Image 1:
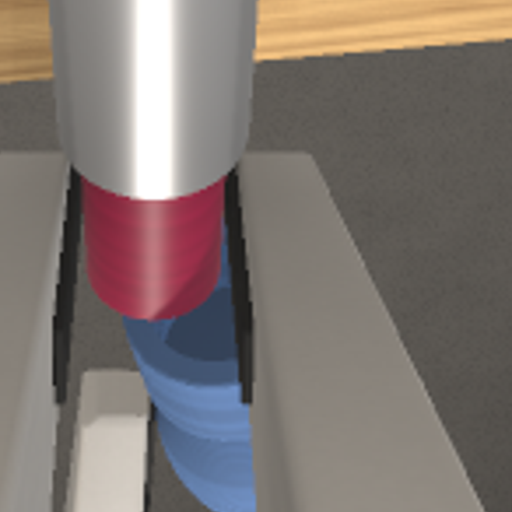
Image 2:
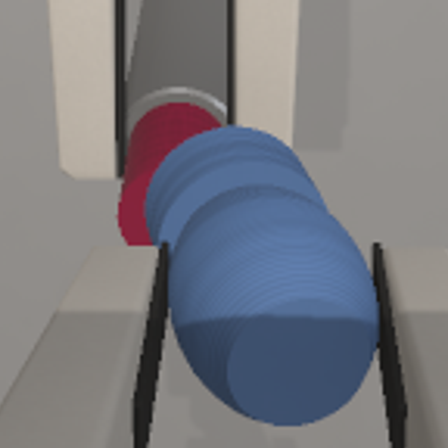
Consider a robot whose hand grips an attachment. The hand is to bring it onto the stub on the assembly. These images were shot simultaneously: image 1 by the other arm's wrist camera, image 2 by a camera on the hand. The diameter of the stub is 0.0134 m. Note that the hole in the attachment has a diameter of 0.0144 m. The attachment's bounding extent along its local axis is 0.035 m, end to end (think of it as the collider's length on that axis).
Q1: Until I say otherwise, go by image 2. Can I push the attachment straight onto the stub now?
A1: No. Swing the attachment's back end 10.8 degrees left, pivoting on its leading end. Shift the attachment 6.4 mm left and 3.0 mm away from the camera. Then push it straight on.

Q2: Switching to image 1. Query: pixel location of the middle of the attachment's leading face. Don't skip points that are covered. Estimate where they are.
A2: [219, 297]

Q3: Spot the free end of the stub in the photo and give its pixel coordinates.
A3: [153, 262]

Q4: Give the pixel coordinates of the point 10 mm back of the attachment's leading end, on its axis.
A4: [234, 350]

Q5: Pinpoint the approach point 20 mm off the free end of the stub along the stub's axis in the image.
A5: [153, 369]

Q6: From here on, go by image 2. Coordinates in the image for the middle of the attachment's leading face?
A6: [227, 203]

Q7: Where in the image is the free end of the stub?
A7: [173, 216]

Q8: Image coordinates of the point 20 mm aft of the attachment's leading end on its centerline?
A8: [264, 285]

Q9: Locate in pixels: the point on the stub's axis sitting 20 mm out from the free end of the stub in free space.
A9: [166, 302]

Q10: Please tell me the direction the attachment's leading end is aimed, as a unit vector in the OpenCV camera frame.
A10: [-0.22, -0.35, 0.91]

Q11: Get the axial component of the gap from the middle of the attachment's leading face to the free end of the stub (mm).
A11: 2.0

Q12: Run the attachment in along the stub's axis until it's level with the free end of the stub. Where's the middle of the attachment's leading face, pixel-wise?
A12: [227, 195]

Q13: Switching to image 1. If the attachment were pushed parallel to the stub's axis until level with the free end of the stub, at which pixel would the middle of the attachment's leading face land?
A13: [220, 285]
